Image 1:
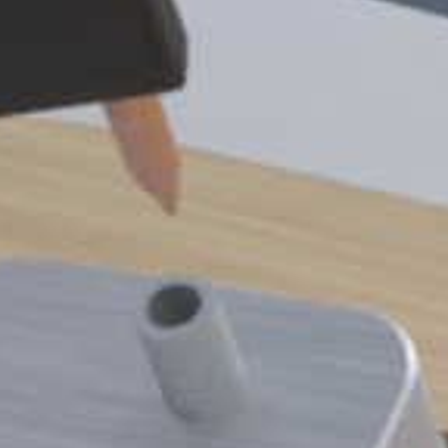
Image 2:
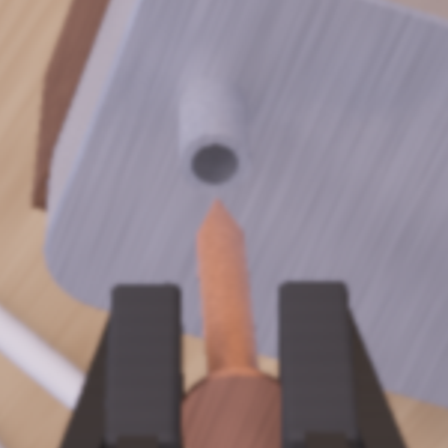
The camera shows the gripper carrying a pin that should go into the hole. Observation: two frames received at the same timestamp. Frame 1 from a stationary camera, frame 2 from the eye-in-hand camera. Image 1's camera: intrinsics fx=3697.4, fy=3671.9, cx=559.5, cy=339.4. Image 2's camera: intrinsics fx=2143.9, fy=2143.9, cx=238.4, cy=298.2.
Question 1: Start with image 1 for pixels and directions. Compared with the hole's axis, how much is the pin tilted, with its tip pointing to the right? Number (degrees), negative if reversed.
-1

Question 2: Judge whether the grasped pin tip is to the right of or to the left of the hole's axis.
right

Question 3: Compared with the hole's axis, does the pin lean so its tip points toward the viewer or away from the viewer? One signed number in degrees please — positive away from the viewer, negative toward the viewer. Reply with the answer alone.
2

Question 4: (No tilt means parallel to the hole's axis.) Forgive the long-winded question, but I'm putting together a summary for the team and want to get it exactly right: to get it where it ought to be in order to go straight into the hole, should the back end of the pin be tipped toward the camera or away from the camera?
Away
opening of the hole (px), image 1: (173, 306)
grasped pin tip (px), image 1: (172, 213)
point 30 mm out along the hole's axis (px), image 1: (76, 65)
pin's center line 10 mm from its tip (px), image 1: (143, 135)
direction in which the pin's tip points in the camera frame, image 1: [0.15, 0.60, 0.78]
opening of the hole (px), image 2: (214, 164)
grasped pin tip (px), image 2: (217, 201)
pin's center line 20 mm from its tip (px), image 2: (228, 318)
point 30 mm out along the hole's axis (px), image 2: (219, 338)
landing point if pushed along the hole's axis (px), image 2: (215, 139)
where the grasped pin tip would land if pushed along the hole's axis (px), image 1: (207, 302)

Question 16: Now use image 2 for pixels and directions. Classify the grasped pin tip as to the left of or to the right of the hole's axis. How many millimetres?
0 mm

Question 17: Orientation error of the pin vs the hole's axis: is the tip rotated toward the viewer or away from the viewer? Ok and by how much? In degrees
1° away
